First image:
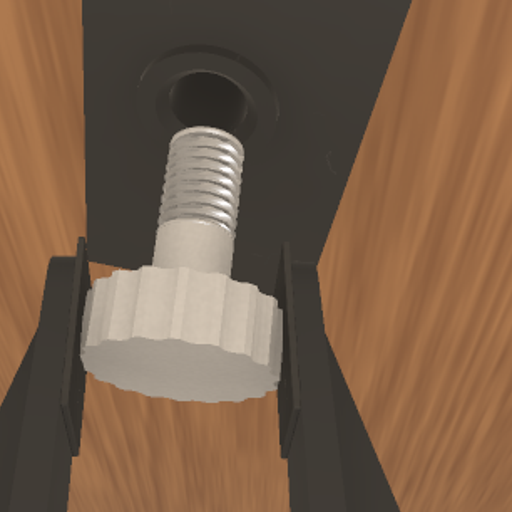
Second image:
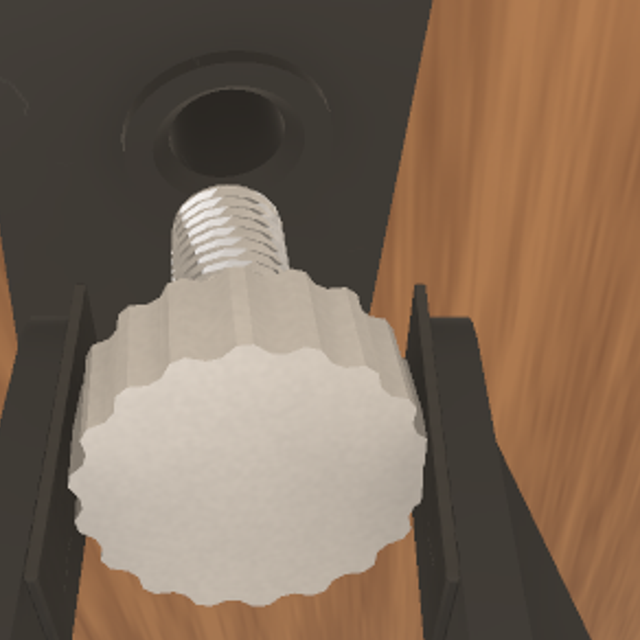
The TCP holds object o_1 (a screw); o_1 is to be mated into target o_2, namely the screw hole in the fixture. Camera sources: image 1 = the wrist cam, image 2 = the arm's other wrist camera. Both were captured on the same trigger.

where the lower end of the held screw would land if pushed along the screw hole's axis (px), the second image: [214, 164]
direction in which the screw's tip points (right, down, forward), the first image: [0.10, -0.93, 0.35]
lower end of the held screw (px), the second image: [226, 229]
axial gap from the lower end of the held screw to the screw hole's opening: 10 mm
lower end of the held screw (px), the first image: [207, 146]
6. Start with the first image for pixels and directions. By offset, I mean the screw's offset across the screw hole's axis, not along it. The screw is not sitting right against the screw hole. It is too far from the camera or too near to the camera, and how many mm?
Too near to the camera, by 3 mm.
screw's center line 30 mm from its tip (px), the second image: [247, 422]
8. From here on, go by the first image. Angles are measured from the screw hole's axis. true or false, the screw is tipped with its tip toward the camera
true
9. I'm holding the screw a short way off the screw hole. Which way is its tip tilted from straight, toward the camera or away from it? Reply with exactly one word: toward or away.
toward
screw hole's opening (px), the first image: [206, 112]
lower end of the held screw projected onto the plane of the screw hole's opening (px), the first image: [217, 102]
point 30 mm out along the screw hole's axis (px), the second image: [271, 359]
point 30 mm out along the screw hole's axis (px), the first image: [172, 251]
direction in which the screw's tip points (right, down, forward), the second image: [-0.10, -0.53, 0.84]
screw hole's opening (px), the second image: [229, 146]
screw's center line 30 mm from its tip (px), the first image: [184, 325]
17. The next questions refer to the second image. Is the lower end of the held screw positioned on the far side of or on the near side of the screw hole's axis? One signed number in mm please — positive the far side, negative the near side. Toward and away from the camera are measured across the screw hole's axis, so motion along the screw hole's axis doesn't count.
2
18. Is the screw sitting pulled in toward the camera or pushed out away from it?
Pushed out away from the camera, 2 mm.
